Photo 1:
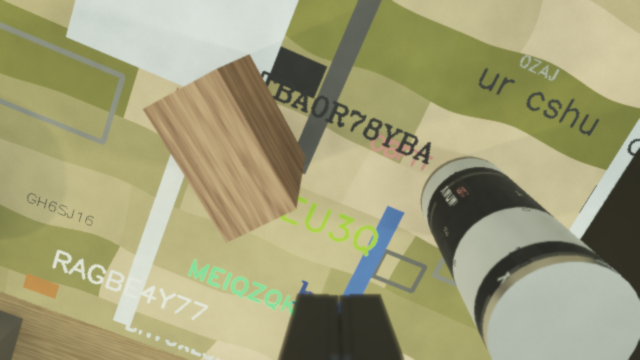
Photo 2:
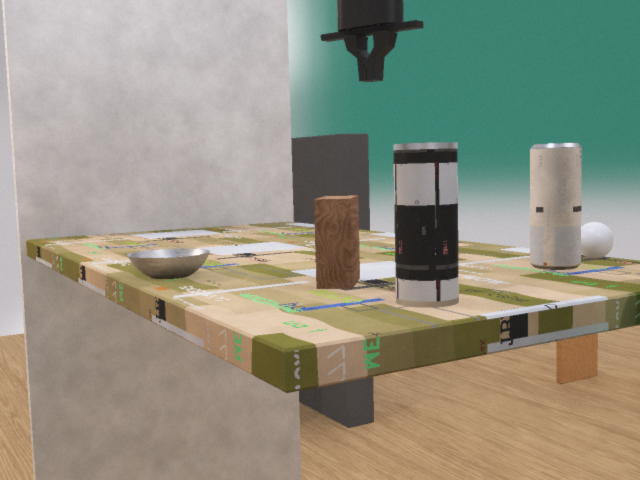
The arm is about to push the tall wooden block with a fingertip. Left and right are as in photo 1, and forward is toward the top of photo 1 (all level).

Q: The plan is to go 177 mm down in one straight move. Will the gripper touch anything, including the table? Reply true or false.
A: true
